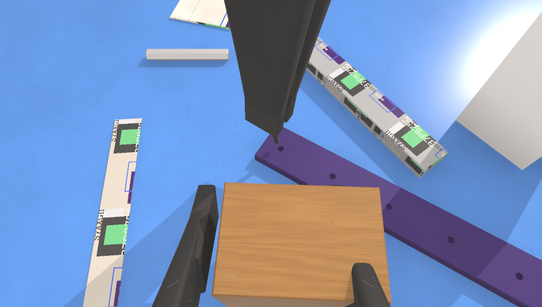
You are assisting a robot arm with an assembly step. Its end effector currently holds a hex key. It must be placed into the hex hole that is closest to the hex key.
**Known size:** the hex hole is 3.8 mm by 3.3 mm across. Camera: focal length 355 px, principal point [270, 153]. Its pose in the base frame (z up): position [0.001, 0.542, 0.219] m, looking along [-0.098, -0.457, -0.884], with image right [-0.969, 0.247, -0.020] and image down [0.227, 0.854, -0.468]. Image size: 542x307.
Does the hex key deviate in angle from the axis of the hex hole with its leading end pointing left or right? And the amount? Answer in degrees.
Hard to tell from this view: somewhere between 1.0° left and 38.0° right. I'd look again from closer, or from another side.
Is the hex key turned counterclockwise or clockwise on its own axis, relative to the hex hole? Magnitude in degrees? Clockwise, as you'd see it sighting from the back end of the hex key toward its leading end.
Unclear from this view: probably between 35.0° clockwise and 17.0° counterclockwise. A closer look or another angle would help.
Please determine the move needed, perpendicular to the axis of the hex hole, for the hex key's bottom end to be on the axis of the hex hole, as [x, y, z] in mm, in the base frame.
[-2.1, 2.2, 0.0]
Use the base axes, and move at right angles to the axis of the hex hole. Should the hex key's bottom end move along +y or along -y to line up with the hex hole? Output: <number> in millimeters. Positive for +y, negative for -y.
2.2
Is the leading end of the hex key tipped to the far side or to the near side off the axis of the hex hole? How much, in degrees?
Hard to tell from this view: somewhere between 27.0° to the near side and 17.0° to the far side. I'd look again from closer, or from another side.
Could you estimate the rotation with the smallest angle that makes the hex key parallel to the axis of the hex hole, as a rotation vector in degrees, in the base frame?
[-6, -6, 0]
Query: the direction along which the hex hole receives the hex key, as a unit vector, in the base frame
[0.00, 0.00, -1.00]
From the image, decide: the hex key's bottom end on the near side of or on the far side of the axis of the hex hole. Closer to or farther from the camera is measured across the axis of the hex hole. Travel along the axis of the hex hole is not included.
far side
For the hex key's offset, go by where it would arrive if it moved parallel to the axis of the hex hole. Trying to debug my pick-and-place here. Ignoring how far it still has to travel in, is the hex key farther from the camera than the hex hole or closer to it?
Farther
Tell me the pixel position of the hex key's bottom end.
[276, 142]
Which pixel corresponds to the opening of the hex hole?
[280, 148]
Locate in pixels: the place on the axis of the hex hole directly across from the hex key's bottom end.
[280, 144]
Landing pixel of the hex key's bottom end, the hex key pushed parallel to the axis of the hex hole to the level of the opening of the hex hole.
[276, 146]
